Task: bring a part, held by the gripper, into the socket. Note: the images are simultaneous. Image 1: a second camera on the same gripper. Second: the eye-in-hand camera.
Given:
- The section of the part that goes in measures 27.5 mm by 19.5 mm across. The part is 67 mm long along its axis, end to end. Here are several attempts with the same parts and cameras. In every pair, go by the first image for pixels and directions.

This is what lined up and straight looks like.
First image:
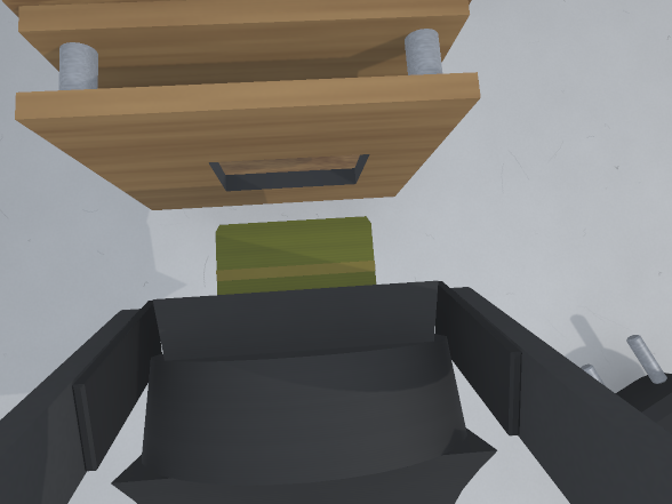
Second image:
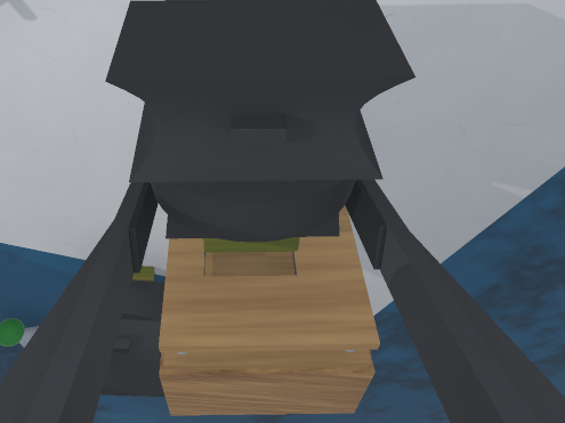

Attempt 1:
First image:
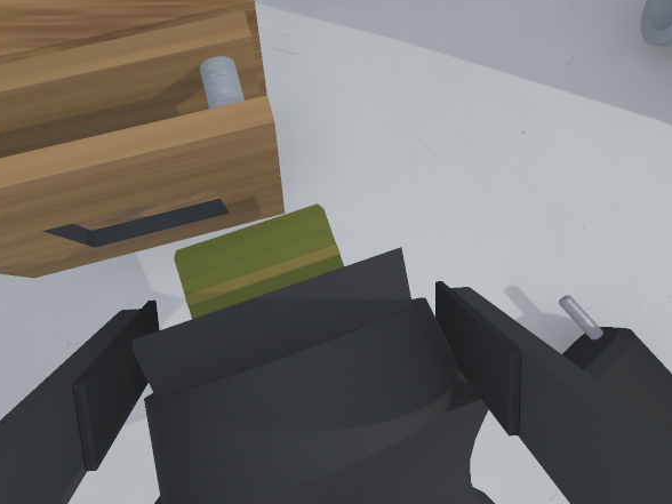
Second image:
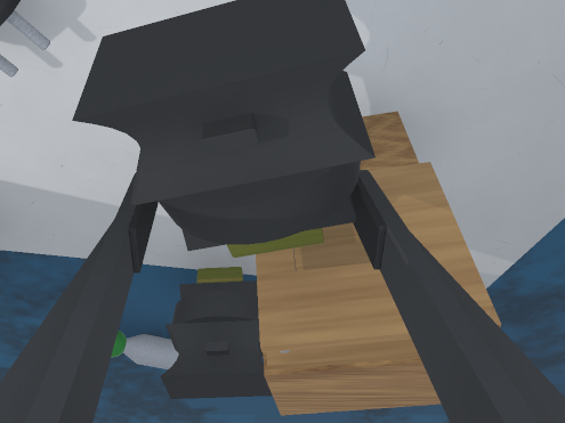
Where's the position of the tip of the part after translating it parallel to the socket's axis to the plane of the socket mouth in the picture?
[243, 199]

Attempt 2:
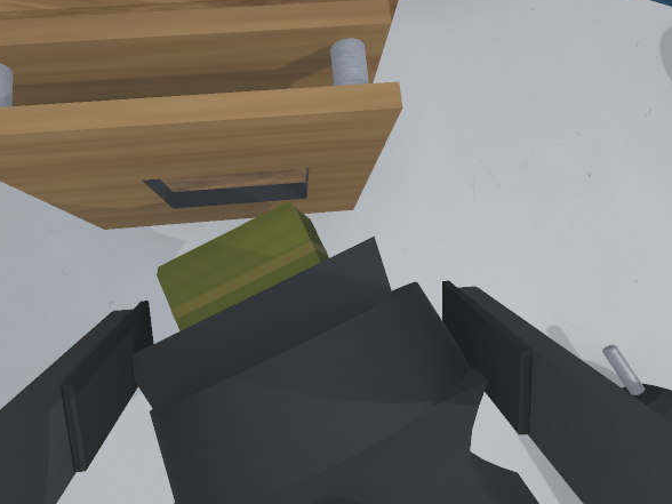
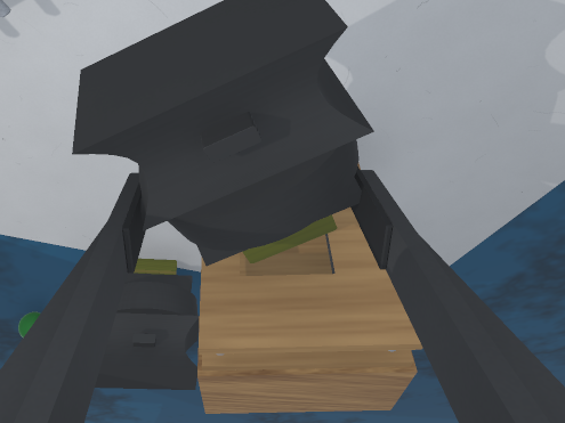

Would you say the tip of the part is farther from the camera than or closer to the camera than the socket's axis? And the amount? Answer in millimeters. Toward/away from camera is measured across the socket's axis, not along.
farther, 2 mm

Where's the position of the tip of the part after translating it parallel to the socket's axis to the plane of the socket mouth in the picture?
[235, 193]

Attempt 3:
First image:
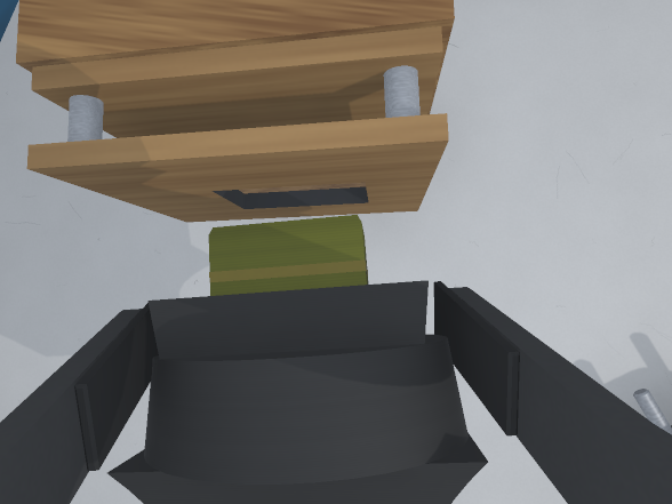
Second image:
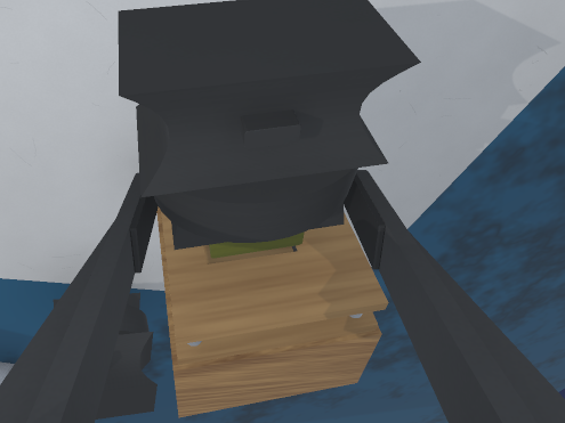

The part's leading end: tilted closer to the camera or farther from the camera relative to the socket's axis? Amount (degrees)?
farther, 2°

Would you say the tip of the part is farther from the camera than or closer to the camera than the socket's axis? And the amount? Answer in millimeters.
closer, 4 mm

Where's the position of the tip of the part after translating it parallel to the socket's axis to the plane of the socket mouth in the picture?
[292, 193]

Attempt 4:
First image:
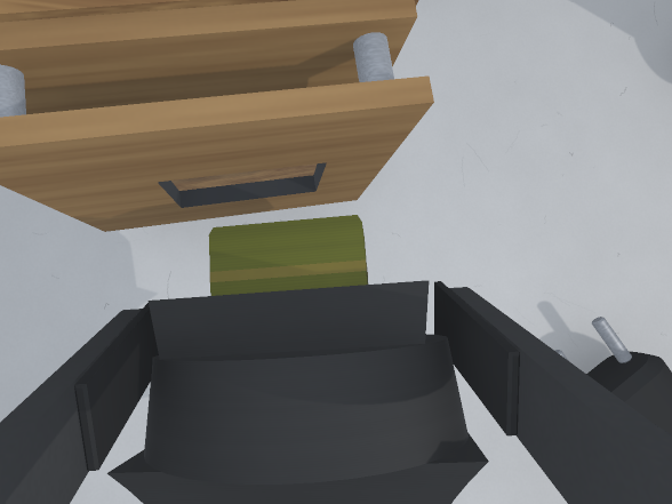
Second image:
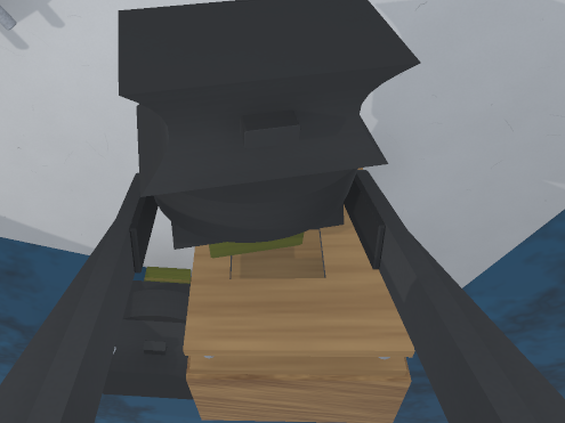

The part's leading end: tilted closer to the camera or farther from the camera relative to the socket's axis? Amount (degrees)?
0°

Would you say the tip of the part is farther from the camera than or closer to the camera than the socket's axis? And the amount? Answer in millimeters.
farther, 3 mm

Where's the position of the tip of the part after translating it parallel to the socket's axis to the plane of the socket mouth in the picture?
[286, 185]

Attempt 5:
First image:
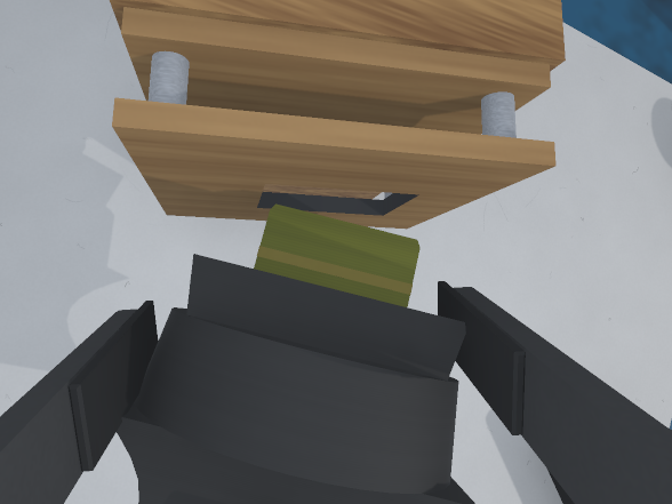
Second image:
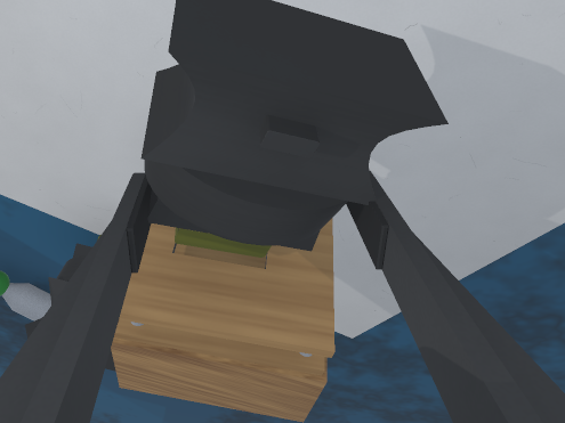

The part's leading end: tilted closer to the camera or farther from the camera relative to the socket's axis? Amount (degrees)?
farther, 1°

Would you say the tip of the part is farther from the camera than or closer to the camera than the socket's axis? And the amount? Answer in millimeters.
closer, 1 mm

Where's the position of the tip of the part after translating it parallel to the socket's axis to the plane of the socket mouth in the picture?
[342, 200]
